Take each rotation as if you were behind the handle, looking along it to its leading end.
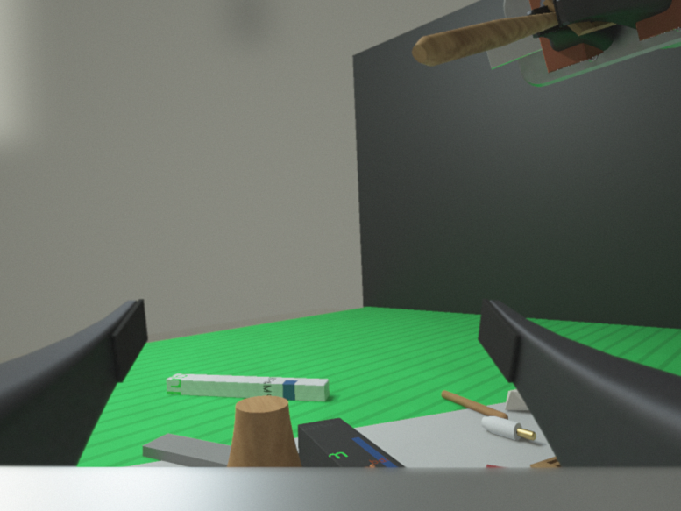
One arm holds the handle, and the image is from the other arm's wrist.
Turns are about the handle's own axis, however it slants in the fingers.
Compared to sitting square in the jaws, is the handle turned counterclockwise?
No
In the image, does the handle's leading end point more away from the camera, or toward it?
Toward
